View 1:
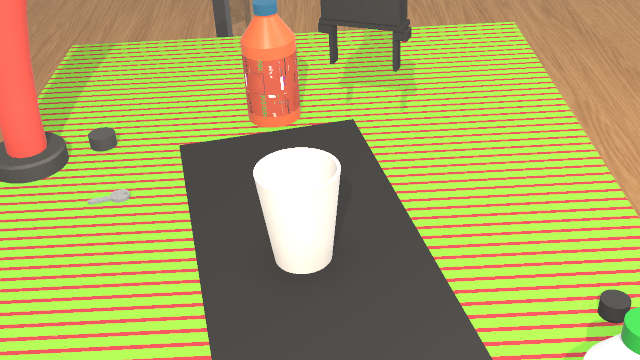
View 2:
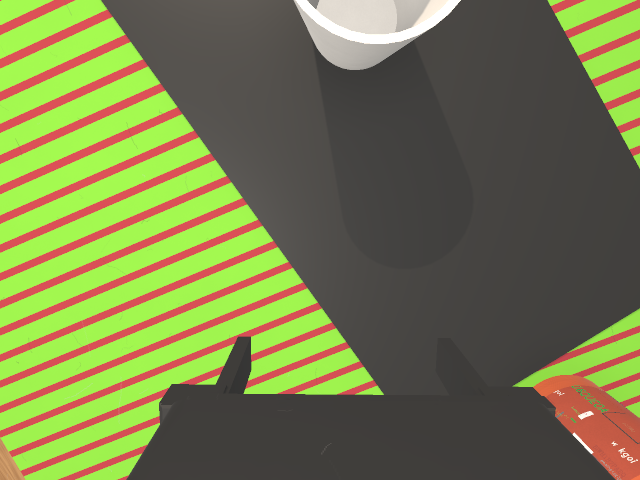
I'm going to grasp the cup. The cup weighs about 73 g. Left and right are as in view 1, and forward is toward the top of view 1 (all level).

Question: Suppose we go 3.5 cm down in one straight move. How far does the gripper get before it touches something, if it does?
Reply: All the way
